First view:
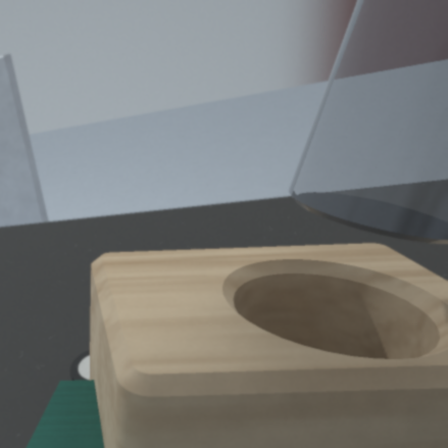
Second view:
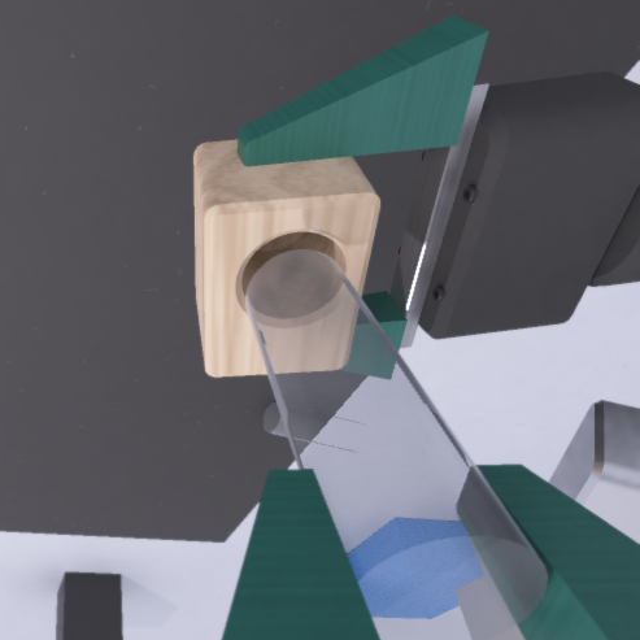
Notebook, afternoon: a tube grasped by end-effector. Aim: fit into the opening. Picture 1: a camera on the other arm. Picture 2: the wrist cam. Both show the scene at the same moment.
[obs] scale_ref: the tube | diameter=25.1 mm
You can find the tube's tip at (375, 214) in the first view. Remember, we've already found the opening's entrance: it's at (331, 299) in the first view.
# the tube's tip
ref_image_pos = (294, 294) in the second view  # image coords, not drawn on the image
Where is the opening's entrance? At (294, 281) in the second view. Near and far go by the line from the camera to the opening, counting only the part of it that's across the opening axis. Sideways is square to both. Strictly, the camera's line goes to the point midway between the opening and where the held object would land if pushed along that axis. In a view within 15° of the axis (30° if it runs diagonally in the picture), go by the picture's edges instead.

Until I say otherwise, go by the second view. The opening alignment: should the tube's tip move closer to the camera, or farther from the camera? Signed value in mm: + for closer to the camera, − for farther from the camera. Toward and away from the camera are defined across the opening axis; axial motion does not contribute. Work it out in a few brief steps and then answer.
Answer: The second view: leading end at (294, 294), opening at (294, 281)
The first view: leading end at (375, 214), opening at (331, 299)
Let g be the gap along the axis, d the offset away from the second view's camera, and s the offset to the right in the second view
s ≈ -1.1 mm
In the second view it looks 2.9 mm out along the axis: 0.59 g + 0.81 d = 2.9
In the first view it looks 13.7 mm out along the axis: 0.91 g - 0.34 d - 0.24 s = 13.7
Solving: g = 12.7 mm, d = -5.6 mm
Answer: -5.6
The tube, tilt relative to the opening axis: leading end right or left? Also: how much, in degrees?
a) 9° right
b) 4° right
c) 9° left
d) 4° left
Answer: d
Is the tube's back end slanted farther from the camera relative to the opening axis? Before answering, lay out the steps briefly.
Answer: Leading end at (294, 294)
50 mm back along its center line: (353, 415)
If it were straight, that would be at (344, 442)
The difference has a component of 21.5 px closer to the camera
At about 3.43 px/mm, that's 21.5 / 3.43 = 6.3 mm
Its back end leans asin(6.3 / 50) = 7° that way, so its leading end points farther from the camera
Answer: No
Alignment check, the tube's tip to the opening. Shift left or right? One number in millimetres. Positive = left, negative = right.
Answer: -1.1
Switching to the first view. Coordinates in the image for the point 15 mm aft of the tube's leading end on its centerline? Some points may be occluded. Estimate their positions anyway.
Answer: (425, 107)
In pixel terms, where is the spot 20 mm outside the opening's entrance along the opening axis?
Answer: (368, 171)
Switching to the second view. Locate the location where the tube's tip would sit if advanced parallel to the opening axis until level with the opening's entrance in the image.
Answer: (285, 267)
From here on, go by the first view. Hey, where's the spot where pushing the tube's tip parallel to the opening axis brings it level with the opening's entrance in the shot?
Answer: (351, 290)
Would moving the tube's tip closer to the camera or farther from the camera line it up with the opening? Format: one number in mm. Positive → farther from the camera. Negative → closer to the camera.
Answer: -5.3
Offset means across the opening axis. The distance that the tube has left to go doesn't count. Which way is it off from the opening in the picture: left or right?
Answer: Right
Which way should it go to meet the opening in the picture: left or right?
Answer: Left
